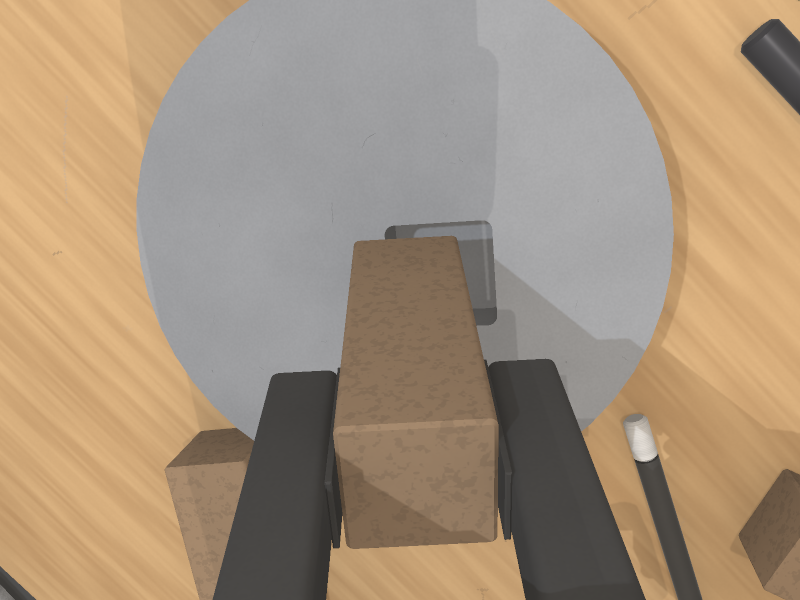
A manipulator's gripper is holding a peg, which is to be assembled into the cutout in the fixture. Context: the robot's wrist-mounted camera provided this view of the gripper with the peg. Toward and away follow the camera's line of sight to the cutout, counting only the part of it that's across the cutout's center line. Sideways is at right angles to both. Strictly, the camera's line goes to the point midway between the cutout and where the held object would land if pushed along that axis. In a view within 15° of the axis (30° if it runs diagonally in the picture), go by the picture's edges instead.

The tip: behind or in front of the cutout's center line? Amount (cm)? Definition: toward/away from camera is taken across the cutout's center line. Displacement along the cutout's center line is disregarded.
Behind, 0.46 cm
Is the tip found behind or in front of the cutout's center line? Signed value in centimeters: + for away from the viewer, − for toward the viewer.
0.46
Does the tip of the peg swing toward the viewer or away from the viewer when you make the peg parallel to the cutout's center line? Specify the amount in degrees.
Away, 5°
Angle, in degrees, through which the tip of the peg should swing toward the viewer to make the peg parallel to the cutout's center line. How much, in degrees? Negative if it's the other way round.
-5
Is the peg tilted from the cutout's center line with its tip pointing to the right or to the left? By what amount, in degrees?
Left, 14°
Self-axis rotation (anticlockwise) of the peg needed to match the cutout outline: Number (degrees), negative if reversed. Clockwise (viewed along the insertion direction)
3
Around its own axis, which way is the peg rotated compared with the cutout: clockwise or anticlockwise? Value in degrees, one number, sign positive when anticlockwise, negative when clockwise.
-3
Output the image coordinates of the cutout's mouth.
[441, 275]
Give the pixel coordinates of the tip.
[407, 283]
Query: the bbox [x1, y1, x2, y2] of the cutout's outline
[383, 219, 497, 328]
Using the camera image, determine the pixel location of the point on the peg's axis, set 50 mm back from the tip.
[413, 385]
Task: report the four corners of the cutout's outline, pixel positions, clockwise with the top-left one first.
[383, 226], [491, 219], [497, 325], [393, 328]
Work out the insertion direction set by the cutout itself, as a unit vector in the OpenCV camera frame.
[0.16, -0.27, 0.95]
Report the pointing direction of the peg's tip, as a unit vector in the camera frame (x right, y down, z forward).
[-0.01, -0.45, 0.89]
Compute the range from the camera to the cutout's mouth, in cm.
20.6 cm
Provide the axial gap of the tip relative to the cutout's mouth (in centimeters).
0.70 cm
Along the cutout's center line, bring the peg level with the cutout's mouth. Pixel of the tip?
[411, 277]
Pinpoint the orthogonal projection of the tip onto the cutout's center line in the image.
[438, 282]
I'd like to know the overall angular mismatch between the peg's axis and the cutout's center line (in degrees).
15°
